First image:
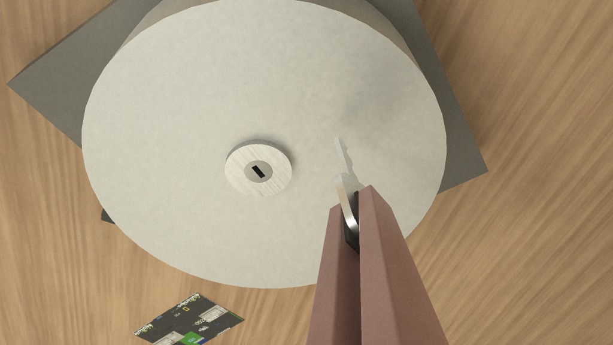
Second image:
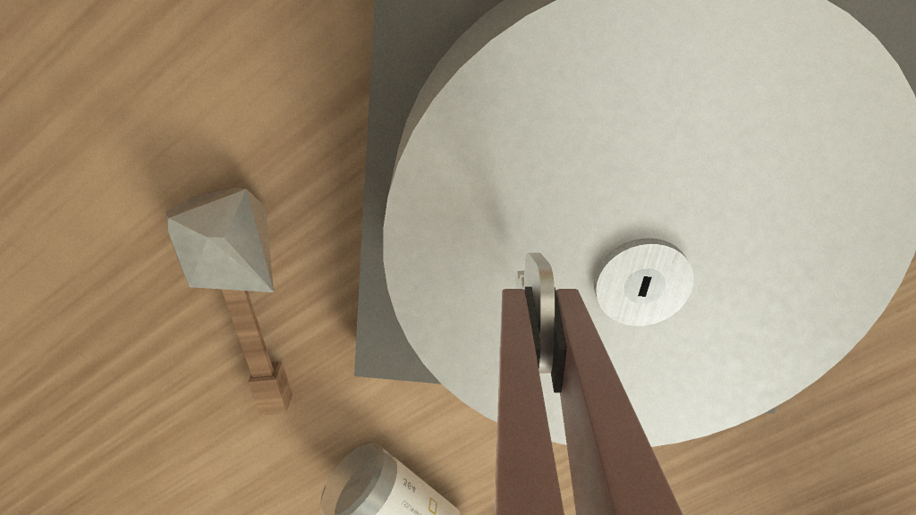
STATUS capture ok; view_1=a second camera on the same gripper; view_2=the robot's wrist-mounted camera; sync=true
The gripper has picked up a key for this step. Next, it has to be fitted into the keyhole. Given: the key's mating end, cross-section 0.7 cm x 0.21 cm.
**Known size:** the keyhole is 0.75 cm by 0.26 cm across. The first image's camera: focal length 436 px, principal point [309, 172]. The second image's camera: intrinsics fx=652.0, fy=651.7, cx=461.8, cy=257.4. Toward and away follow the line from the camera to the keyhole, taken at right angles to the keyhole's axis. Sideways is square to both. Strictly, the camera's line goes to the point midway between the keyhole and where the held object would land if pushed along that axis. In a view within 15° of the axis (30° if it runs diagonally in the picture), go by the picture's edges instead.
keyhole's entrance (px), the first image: [258, 171]
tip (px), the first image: [338, 137]
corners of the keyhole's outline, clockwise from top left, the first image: [251, 167], [256, 165], [265, 175], [260, 178]
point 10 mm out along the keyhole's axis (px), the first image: [257, 185]
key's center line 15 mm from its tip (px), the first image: [347, 165]
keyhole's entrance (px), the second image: [644, 286]
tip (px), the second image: [518, 277]
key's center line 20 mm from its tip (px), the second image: [528, 294]
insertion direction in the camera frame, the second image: [-0.01, -0.50, 0.87]
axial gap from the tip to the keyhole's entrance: 3.9 mm
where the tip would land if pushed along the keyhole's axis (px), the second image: [517, 270]
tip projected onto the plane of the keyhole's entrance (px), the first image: [337, 132]
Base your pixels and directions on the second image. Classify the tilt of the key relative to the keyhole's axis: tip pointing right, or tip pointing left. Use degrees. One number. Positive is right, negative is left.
-8
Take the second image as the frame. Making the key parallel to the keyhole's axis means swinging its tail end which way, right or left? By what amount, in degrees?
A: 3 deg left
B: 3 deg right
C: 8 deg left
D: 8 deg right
C
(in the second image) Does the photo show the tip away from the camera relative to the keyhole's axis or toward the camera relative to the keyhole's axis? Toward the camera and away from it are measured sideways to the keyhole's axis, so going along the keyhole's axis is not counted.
toward
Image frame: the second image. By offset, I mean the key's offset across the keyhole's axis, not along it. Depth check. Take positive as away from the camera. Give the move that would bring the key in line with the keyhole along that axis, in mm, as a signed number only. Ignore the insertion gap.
+19.4
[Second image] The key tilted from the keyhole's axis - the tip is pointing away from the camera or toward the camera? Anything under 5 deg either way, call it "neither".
away
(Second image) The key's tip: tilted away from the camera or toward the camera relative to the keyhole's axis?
away
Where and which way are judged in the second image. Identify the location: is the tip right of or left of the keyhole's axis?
left
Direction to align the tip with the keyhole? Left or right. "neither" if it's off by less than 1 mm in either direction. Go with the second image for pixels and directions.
right
